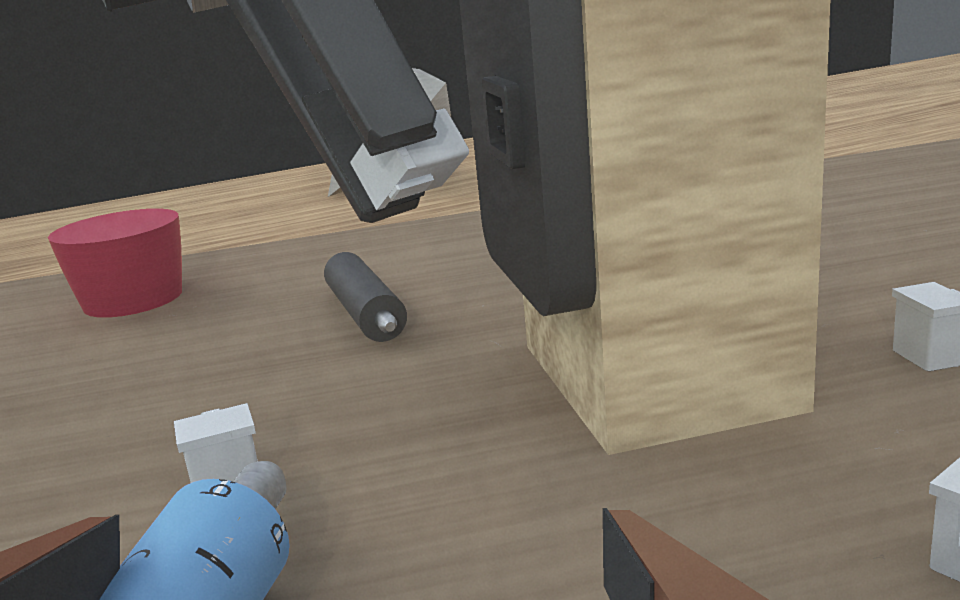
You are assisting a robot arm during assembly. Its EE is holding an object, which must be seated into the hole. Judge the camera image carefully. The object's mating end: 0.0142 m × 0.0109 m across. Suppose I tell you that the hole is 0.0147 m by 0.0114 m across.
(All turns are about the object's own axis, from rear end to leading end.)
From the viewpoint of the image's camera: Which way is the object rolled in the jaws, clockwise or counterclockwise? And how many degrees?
clockwise, 13 deg
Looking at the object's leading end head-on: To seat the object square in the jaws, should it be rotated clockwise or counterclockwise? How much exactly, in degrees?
clockwise, 13 deg
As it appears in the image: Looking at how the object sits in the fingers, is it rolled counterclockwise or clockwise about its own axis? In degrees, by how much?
clockwise, 13 deg
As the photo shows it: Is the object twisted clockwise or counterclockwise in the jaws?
clockwise
